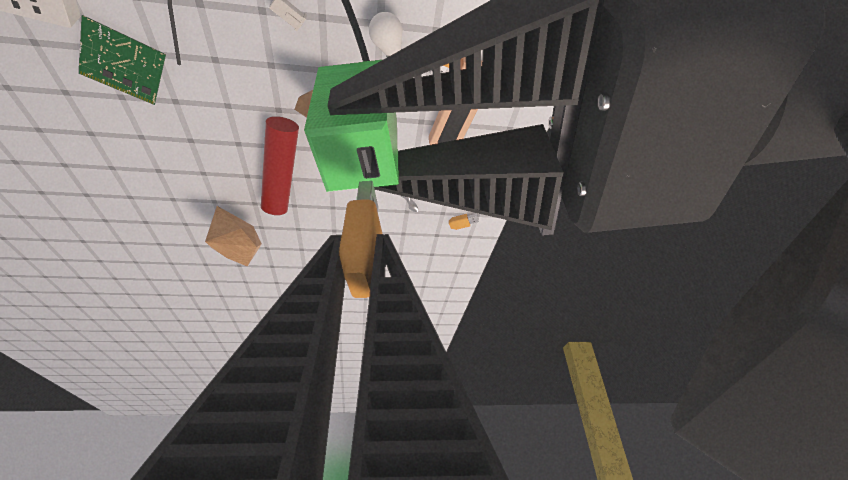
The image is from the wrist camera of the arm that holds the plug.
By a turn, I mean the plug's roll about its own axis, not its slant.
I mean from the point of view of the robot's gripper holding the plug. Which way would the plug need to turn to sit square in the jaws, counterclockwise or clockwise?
clockwise
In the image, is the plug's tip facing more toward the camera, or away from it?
away
